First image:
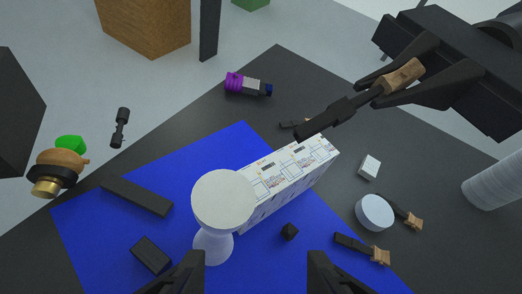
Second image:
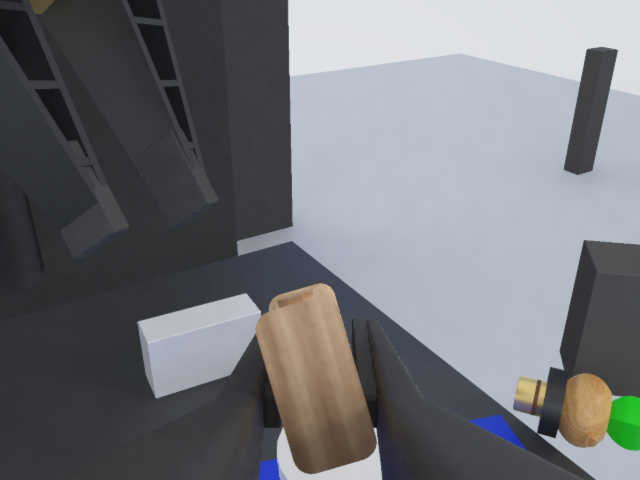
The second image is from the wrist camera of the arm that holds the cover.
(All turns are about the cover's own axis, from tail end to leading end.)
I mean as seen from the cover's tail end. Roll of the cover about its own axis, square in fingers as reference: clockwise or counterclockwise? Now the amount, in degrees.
16 degrees counterclockwise
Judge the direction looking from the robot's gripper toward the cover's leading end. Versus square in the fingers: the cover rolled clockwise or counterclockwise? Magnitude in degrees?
16 degrees counterclockwise
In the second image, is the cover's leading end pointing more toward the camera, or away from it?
Away
